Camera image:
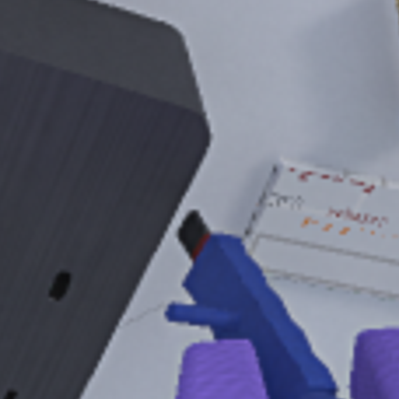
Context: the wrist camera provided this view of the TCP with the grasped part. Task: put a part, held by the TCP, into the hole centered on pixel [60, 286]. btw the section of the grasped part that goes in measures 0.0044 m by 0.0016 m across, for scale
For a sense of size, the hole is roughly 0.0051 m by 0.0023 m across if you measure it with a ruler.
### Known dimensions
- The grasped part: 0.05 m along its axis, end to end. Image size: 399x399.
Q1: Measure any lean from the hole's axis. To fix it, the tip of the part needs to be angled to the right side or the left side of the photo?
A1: It needs to be angled to the right side.
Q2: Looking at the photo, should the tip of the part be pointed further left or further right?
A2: It should be pointed further right.
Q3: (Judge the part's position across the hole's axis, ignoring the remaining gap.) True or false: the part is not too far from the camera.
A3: True
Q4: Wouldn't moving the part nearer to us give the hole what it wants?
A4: No
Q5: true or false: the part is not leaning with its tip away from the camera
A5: true
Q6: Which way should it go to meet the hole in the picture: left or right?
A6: Left
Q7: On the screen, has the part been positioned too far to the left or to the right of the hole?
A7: It has been positioned too far to the right.
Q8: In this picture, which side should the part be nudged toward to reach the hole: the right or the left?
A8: It should be nudged toward the left.
